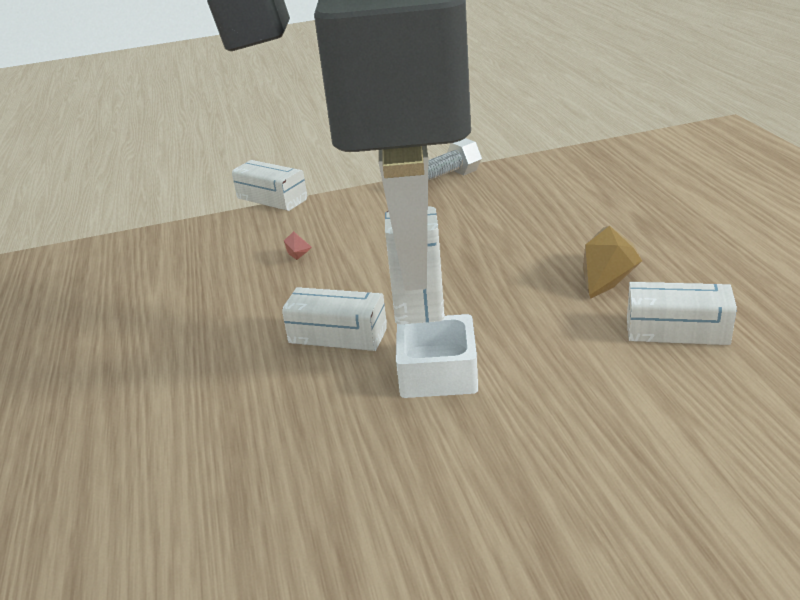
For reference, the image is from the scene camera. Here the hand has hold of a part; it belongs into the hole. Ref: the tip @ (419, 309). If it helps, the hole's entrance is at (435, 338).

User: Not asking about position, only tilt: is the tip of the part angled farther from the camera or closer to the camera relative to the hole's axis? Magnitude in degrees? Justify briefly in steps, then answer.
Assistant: If it were straight, the part would be seen about 57° from end-on
It's seen about 57° from end-on
Its back end leans 57 - 57 = 0°
Final answer: 0°
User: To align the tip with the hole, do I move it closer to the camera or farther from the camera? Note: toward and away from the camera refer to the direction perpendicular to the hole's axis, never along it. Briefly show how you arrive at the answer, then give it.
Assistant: Tip at (419, 309), hole at (435, 338)
Gap along the axis ≈ 15.2 mm
Pushed straight in, it lands at (421, 332)
Its miss has a component of 6.8 px farther from the camera
Scale that way ≈ 1.07 px/mm
Offset = 6.8 / 1.07 = 6.4 mm
Final answer: closer
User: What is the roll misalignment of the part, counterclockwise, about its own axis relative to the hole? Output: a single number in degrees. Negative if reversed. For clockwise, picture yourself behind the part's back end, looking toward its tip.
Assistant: 2
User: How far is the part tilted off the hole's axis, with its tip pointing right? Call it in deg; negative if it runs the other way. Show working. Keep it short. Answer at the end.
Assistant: Tip at (419, 309)
10 mm back along its center line: (417, 293)
If it were straight, that would be at (417, 293)
The difference has a component of 0.0 px right
At about 1.9 px/mm, that's 0.0 / 1.9 = 0.0 mm
Its back end leans asin(0.0 / 10) = 0° that way
Final answer: 0
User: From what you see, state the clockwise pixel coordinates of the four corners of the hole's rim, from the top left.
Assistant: (404, 322), (464, 318), (468, 354), (404, 359)
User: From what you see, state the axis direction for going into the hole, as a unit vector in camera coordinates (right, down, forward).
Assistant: [0.09, 0.84, 0.54]
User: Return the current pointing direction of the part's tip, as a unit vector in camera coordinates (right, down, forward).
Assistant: [0.09, 0.84, 0.53]
